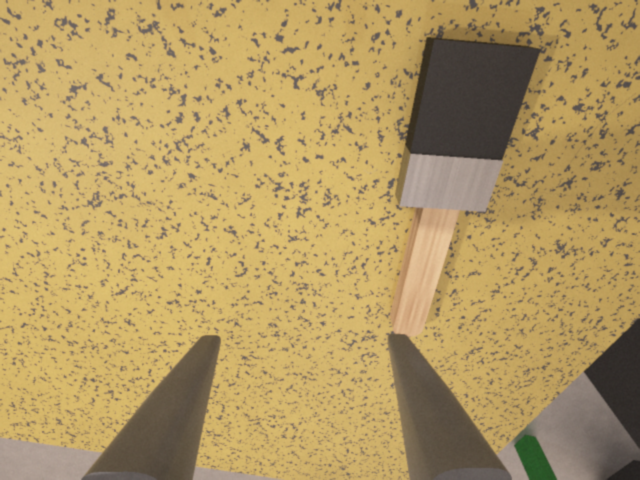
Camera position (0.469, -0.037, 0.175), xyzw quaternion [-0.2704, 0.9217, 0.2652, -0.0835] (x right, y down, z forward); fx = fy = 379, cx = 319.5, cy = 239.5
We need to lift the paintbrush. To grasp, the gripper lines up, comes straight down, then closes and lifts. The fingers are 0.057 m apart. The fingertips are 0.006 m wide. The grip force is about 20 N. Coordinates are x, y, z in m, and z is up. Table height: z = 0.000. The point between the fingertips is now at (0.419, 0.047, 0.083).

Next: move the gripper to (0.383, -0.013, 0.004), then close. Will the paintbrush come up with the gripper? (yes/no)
yes

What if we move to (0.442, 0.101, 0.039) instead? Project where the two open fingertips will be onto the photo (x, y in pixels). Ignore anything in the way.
(149, 319) and (267, 318)
